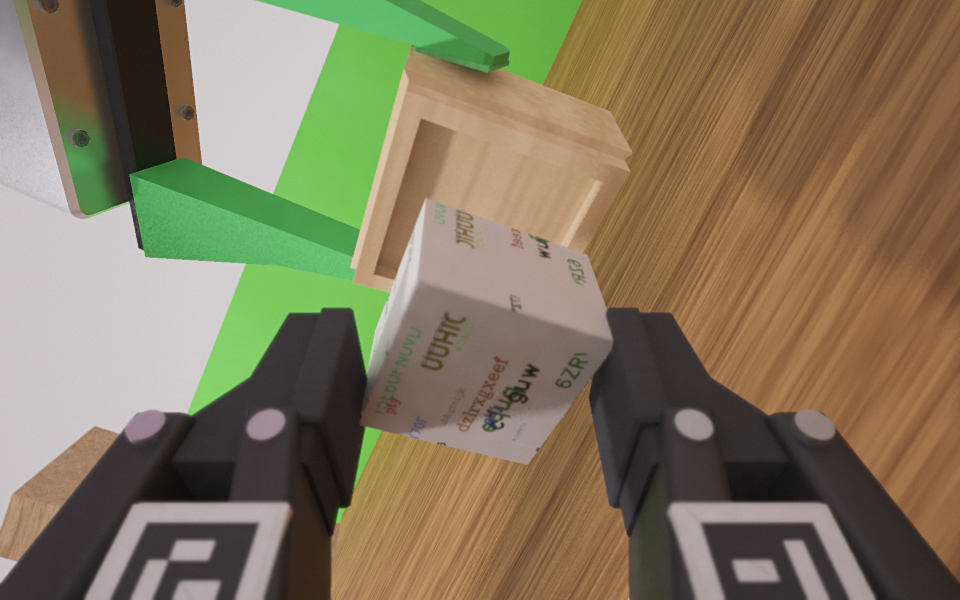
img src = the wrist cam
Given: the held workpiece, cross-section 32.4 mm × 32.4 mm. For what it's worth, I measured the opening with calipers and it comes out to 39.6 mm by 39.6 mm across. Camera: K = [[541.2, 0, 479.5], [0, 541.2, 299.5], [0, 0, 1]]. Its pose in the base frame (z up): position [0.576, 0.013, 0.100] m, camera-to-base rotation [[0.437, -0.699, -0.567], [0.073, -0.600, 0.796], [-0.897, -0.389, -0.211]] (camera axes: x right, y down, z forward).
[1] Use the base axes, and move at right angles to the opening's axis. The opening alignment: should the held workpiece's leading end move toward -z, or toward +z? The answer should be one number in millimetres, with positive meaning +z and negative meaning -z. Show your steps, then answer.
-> Move to the right ≈ 1.2 mm, along [0.45, 0.08, -0.89]
Move further from the camera ≈ -3.4 mm, along [-0.89, 0.04, -0.45]
z: 1.2 × -0.89 + -3.4 × -0.45 = 0.5 mm
Answer: 0.5

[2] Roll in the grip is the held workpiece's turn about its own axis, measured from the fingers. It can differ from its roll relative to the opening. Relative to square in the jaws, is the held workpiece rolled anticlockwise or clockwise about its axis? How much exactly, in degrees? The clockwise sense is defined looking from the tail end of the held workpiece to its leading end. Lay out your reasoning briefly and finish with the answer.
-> Across its leading end, its midline runs from (398, 268) to (549, 316)
Square in the fingers, that would run from (395, 294) to (557, 291)
So it's rolled about 22° clockwise
Answer: clockwise, 22°

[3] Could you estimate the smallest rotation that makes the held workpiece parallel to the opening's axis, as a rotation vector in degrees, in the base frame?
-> [0, 0, -3]

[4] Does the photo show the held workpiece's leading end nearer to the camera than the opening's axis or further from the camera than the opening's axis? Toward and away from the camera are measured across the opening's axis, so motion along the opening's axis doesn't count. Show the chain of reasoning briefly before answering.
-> Leading end at (476, 293), opening at (481, 231)
Gap along the axis ≈ 17.8 mm
Pushed straight in, it lands at (476, 244)
Its miss has a component of 12.8 px further from the camera
Scale that way ≈ 3.79 px/mm
Offset = 12.8 / 3.79 = 3.4 mm
Answer: further

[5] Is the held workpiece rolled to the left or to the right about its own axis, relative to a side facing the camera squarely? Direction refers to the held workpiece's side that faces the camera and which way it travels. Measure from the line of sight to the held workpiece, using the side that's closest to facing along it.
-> right

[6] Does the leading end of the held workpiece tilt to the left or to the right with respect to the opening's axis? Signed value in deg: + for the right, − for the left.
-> -1

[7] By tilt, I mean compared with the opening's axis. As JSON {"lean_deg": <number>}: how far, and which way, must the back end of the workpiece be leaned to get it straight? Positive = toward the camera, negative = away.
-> {"lean_deg": -3}

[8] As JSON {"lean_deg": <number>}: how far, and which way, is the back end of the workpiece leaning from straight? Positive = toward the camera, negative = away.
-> {"lean_deg": 3}

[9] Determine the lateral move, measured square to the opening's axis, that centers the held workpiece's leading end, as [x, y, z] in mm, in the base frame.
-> [3.6, 0.0, 0.4]

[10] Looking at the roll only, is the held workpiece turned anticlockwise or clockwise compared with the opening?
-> clockwise

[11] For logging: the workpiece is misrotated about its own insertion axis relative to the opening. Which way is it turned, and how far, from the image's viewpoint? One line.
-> clockwise 2 degrees
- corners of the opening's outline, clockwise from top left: (420, 118), (603, 182), (527, 317), (373, 274)
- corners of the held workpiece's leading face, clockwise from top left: (426, 197), (587, 254), (516, 369), (375, 329)
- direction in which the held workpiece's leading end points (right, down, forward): [-0.03, -0.60, 0.80]
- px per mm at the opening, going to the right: 4.5
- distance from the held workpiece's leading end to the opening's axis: 3.6 mm
